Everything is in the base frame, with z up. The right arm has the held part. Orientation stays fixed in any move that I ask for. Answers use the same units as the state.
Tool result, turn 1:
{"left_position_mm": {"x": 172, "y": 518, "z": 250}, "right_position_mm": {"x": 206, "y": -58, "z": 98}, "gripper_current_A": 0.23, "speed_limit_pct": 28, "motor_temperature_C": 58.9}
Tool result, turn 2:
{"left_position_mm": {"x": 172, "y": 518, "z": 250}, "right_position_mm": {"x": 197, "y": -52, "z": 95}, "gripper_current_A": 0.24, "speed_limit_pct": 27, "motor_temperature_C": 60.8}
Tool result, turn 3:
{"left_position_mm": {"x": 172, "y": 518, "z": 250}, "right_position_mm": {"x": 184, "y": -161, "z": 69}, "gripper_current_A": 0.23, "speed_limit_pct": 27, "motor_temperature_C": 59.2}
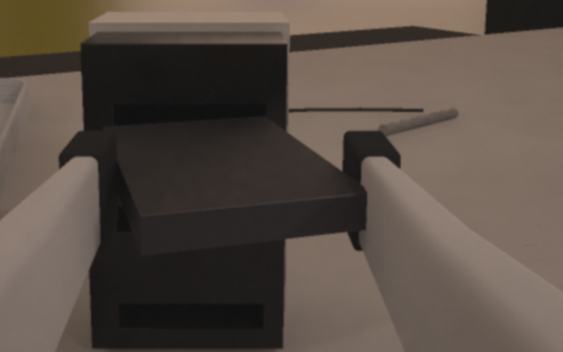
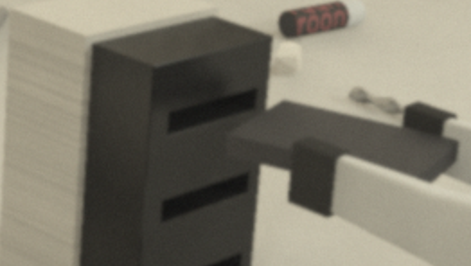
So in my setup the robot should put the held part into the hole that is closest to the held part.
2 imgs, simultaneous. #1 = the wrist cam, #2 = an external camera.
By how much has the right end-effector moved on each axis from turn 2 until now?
{"x": -13, "y": -109, "z": -26}
